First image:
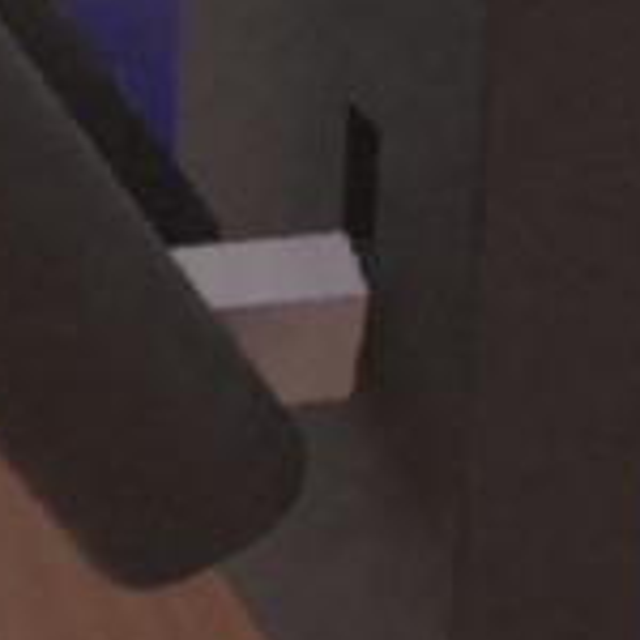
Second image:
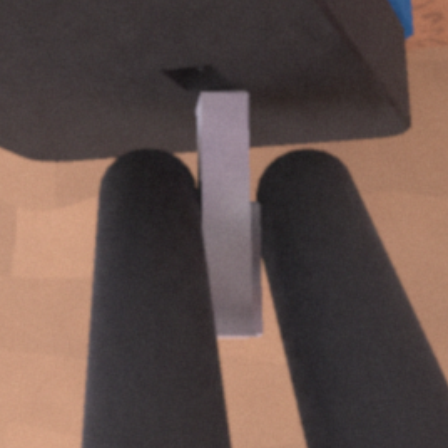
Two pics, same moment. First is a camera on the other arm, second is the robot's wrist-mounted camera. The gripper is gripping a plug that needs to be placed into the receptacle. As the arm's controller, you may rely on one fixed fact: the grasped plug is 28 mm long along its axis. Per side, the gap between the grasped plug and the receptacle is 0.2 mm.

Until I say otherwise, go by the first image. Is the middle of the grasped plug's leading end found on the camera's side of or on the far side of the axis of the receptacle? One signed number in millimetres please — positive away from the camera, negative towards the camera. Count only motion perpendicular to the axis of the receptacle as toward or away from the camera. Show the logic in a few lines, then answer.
The first image: leading end at (350, 314), receptacle at (360, 186)
The second image: leading end at (221, 98), receptacle at (197, 78)
Let g be the gap along the axis, d the offset away from the first image's camera, and s the offset downward in the first image
s ≈ 7.9 mm
In the first image it looks 1.2 mm out along the axis: 0.95 g + 0.32 d - 0.01 s = 1.2
In the second image it looks 2.8 mm across the axis (right is positive): -0.76 d + 0.65 s = 2.8
Solving: g = 0.3 mm, d = 3.1 mm
=> 3.1
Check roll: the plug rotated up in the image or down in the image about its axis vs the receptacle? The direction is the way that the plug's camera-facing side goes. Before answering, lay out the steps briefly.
Across its leading end, its midline runs from (338, 284) to (363, 345)
Matched to the receptacle, that would run from (336, 298) to (364, 331)
So it's rolled about 22° down in the image
=> down
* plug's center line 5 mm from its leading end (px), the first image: (273, 322)
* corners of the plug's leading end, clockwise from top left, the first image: (346, 232), (372, 292), (354, 396), (329, 335)
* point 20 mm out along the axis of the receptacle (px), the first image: (48, 207)
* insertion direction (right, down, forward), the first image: [0.98, -0.05, 0.17]
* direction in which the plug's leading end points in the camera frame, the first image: [0.99, -0.08, 0.14]
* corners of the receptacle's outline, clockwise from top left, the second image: (158, 70), (209, 65), (234, 86), (186, 90)
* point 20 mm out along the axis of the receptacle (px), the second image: (200, 256)
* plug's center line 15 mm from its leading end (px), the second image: (223, 224)
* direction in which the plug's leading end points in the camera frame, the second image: [0.01, -0.96, 0.28]
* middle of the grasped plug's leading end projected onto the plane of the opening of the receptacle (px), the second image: (221, 95)
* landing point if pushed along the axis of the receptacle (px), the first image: (355, 314)
